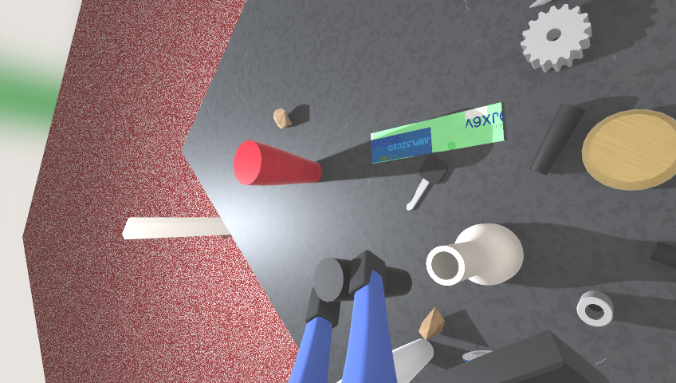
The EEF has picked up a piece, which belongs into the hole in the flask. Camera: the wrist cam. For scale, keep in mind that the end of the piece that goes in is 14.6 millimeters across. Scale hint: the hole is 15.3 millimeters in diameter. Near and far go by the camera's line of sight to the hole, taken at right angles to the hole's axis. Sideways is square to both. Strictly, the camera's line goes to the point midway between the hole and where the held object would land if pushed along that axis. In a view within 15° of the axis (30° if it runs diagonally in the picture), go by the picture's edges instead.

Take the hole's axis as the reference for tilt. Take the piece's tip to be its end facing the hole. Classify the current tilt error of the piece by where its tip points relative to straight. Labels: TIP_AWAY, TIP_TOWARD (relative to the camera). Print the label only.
TIP_TOWARD

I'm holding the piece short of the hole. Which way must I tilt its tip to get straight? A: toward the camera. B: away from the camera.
B

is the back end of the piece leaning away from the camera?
yes

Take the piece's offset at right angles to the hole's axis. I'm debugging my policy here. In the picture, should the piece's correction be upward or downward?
Upward

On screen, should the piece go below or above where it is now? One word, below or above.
above

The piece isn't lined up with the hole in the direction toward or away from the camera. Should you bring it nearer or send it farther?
Nearer

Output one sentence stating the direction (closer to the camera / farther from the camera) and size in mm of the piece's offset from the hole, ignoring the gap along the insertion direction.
The piece is 3.1 mm farther from the camera.

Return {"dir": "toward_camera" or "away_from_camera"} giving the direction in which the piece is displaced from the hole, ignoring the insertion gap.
{"dir": "away_from_camera"}

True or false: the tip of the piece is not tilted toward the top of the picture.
True
